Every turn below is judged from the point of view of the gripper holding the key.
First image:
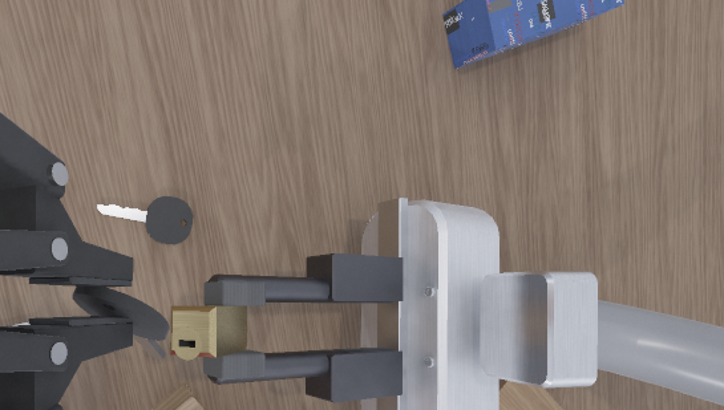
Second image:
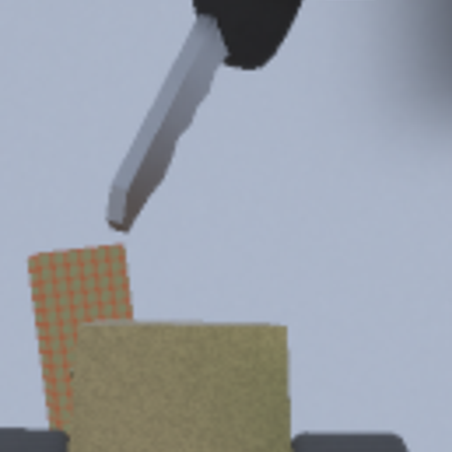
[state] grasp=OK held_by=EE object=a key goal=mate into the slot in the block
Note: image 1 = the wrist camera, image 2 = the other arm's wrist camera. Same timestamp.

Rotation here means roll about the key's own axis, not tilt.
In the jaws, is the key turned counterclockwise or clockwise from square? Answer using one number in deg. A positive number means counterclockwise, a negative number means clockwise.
-17
